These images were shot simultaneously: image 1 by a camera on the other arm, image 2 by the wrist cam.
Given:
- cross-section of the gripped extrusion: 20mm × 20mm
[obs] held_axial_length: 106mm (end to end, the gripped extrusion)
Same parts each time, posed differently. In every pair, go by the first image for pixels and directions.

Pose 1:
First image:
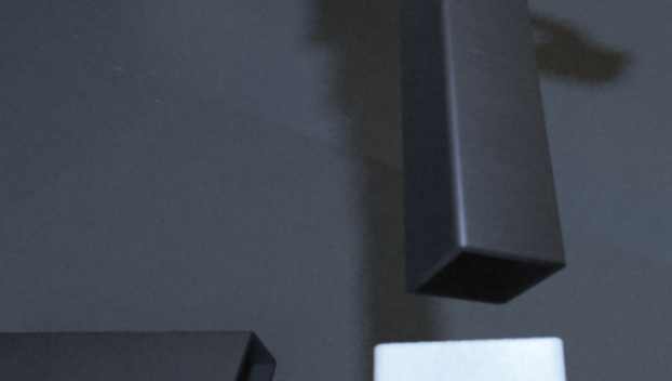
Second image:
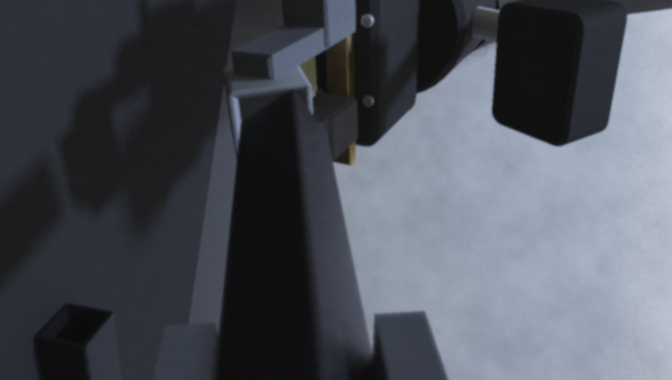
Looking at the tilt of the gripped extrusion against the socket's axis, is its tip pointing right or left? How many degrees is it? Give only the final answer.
2 deg right
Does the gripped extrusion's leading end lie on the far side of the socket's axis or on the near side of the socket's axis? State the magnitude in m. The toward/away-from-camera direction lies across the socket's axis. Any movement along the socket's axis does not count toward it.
0.0020 m to the near side
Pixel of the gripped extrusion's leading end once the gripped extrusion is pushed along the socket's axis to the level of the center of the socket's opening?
(487, 350)
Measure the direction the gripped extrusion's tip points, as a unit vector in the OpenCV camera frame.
[0.06, 0.91, -0.41]

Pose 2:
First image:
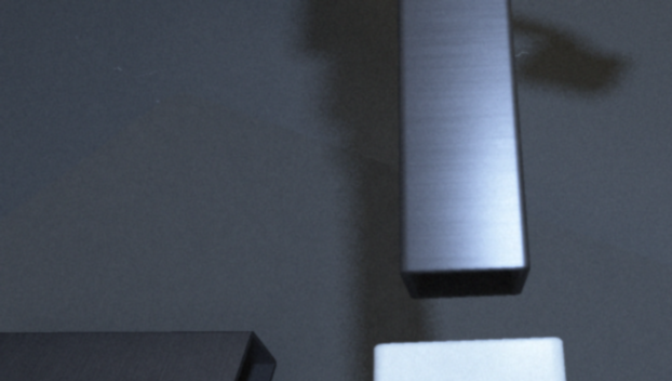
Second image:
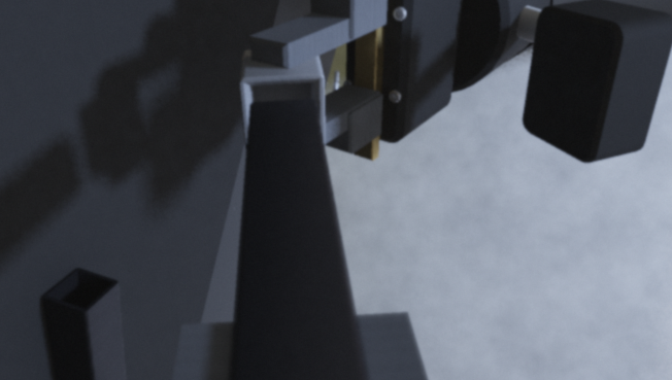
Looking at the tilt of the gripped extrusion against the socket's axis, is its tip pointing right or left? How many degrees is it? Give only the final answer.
0 deg
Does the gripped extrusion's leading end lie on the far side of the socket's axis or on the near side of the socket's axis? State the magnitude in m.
0.0000 m
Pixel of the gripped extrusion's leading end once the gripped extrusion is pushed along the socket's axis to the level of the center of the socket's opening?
(468, 352)
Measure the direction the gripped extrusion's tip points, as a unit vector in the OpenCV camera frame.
[0.04, 0.96, -0.28]

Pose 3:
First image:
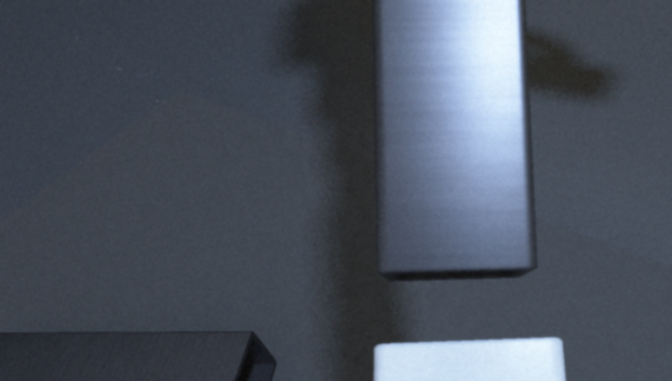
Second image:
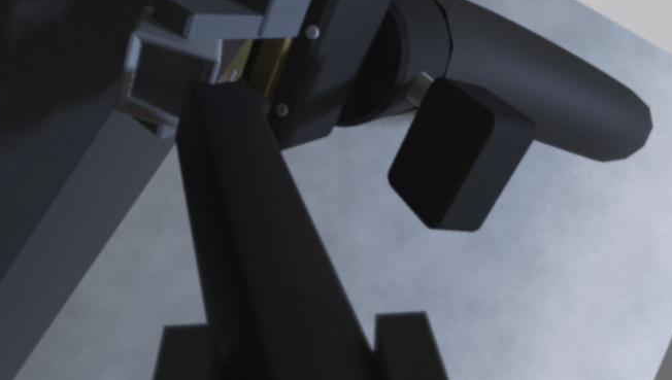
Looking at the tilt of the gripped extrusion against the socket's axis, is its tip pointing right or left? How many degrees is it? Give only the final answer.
0 deg
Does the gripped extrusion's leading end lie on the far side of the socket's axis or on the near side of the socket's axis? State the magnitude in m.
0.0157 m to the near side
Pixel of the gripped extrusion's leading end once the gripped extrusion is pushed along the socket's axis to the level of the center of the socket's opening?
(458, 338)
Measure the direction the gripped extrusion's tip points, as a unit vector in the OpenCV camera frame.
[0.03, 0.99, -0.10]
